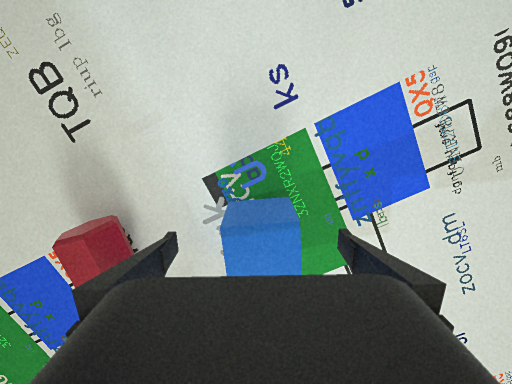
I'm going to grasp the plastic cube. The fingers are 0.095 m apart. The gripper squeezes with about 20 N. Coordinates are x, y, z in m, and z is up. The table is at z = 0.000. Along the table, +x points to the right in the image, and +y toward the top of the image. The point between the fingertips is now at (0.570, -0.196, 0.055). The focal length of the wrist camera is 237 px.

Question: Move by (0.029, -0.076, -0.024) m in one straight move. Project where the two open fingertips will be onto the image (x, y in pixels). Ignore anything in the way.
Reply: (233, 313) and (354, 311)

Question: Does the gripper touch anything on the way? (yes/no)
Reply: no
